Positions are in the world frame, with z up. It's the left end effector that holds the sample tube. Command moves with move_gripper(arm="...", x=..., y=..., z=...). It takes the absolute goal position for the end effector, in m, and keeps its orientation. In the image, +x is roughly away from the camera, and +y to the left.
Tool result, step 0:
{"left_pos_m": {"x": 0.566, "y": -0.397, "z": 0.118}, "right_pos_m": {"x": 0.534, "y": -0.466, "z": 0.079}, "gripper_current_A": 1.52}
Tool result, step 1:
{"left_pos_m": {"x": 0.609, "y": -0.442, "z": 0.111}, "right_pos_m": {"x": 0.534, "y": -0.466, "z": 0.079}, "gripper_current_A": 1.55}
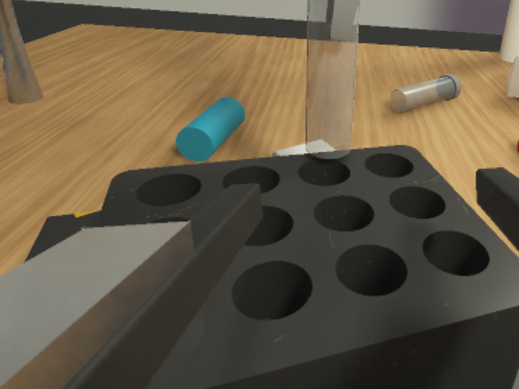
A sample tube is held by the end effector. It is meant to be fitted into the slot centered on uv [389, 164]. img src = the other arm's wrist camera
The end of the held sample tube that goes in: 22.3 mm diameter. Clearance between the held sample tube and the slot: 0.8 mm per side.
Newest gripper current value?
1.55 A

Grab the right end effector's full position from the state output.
{"x": 0.534, "y": -0.466, "z": 0.079}

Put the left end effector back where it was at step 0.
move_gripper(arm="left", x=0.566, y=-0.397, z=0.118)
